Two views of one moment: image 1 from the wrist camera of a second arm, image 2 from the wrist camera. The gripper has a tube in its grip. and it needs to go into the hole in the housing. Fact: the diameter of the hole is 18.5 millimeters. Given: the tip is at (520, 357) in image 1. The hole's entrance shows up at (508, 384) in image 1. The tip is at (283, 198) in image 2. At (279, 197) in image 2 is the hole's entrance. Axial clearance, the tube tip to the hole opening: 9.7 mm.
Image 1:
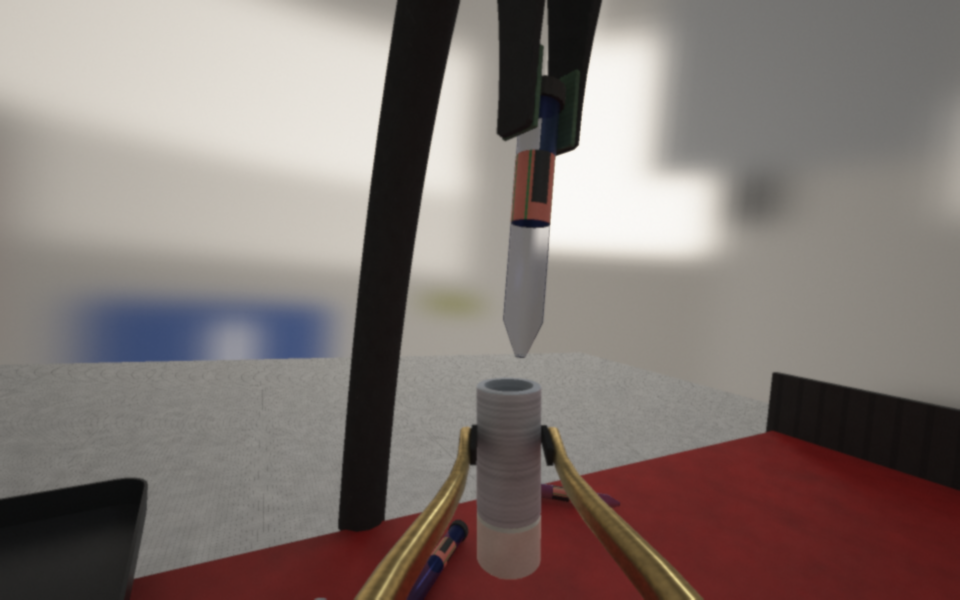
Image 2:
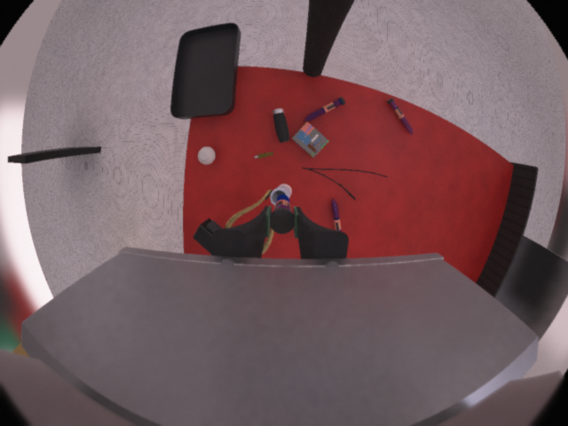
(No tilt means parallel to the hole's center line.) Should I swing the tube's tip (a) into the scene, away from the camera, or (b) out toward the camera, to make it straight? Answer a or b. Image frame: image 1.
a
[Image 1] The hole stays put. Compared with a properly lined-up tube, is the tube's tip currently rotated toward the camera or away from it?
The tip is rotated 4° toward the camera.
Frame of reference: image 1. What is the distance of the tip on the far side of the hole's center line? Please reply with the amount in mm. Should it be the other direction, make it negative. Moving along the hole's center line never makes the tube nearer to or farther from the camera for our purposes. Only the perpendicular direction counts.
4
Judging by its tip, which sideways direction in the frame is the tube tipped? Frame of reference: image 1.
Left
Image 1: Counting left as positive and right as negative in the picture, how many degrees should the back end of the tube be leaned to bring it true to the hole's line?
4°
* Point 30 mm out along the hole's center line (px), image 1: (508, 304)
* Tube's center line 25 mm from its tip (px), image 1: (525, 292)
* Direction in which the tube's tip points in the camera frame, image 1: [-0.08, 1.00, -0.02]
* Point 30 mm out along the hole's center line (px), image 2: (275, 201)
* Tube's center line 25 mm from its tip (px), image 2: (282, 202)
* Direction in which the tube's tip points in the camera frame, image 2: [0.02, -0.24, 0.97]
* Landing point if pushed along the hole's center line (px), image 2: (283, 197)
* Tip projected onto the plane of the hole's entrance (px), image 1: (520, 382)
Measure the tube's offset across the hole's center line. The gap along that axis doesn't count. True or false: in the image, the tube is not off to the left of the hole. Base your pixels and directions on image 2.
True
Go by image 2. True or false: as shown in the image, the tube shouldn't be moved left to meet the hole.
False
